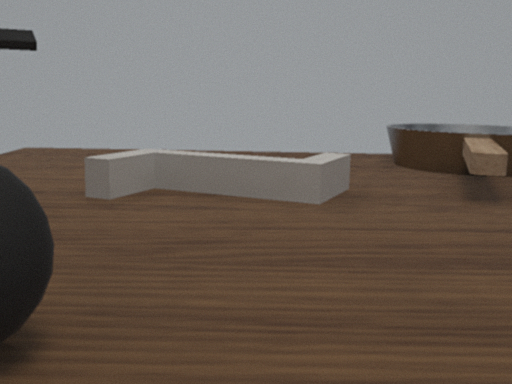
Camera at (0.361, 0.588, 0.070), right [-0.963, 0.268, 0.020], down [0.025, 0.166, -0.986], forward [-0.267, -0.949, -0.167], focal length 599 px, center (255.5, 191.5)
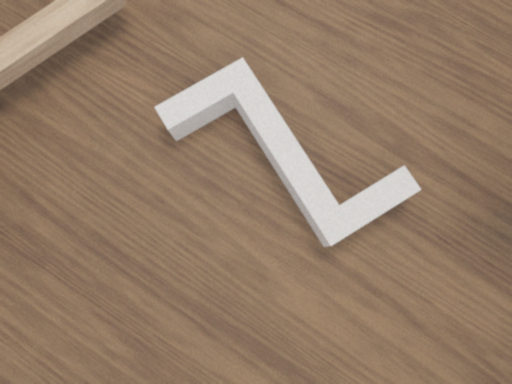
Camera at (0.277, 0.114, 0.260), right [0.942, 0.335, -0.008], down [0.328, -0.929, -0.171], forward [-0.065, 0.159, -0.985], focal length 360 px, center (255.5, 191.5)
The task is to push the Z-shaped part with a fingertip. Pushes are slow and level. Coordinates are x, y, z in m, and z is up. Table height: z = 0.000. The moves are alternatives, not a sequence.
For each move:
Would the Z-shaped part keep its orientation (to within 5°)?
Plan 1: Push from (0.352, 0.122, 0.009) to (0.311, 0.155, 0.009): Yes.
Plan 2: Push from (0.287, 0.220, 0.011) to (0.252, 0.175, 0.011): No.
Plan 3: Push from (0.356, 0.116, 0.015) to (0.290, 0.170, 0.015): Yes.
